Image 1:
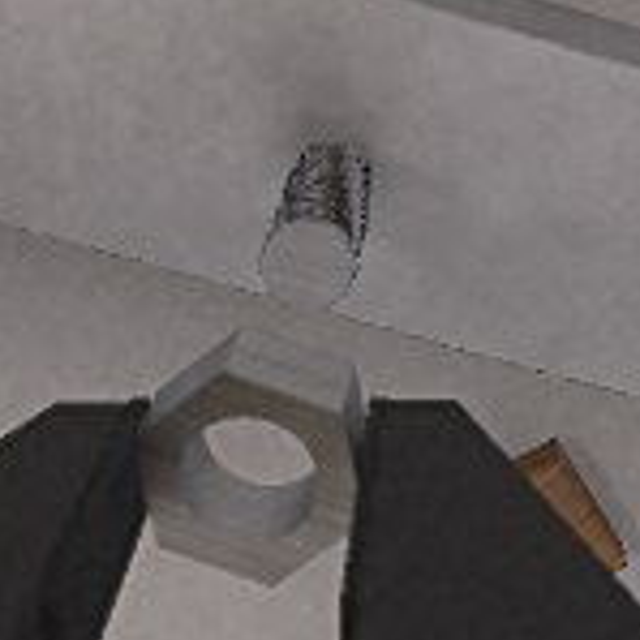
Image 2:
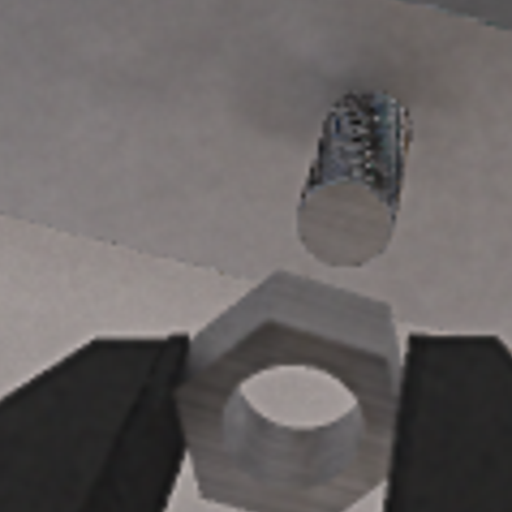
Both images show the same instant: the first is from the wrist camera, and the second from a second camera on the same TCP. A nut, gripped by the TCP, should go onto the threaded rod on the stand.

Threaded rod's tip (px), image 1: [307, 266]
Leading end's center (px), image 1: [268, 426]
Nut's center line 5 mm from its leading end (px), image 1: [256, 457]
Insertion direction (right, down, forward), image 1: [-0.01, -0.26, 0.97]
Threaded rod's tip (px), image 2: [344, 225]
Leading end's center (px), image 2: [302, 370]
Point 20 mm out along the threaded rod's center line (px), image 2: [319, 324]
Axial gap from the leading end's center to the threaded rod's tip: 30.3 mm
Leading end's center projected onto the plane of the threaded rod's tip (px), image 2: [343, 211]
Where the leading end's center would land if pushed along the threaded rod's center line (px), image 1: [309, 280]
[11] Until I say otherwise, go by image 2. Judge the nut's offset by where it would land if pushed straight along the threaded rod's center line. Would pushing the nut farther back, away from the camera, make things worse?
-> No
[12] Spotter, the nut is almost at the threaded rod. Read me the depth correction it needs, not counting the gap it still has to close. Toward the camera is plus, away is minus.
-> -1.4 mm
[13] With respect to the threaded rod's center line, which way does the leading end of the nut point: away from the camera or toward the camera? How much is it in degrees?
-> 1° away
